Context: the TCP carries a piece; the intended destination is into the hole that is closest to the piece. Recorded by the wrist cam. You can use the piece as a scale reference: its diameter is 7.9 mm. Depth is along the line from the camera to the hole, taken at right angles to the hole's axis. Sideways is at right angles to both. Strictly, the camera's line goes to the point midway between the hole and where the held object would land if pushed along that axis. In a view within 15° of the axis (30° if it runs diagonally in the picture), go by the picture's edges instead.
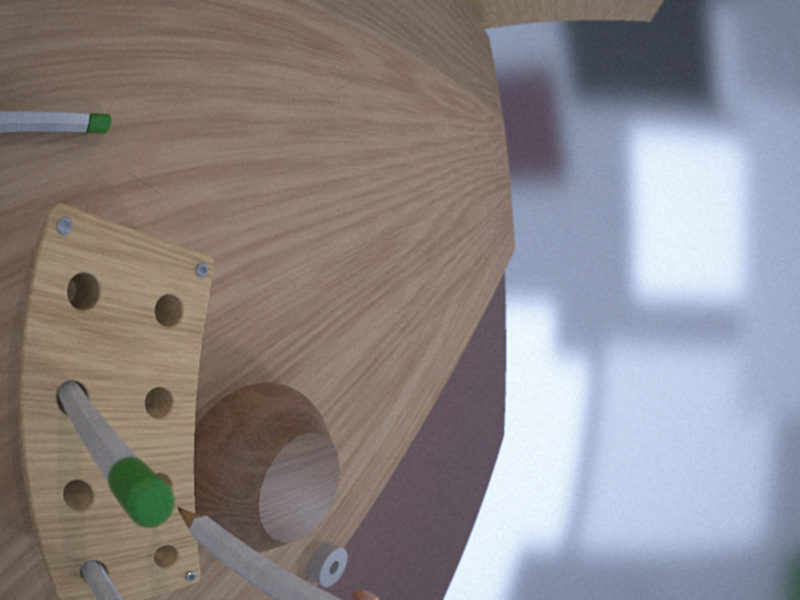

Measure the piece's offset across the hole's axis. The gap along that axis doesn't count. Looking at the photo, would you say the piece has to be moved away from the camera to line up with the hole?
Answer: Yes
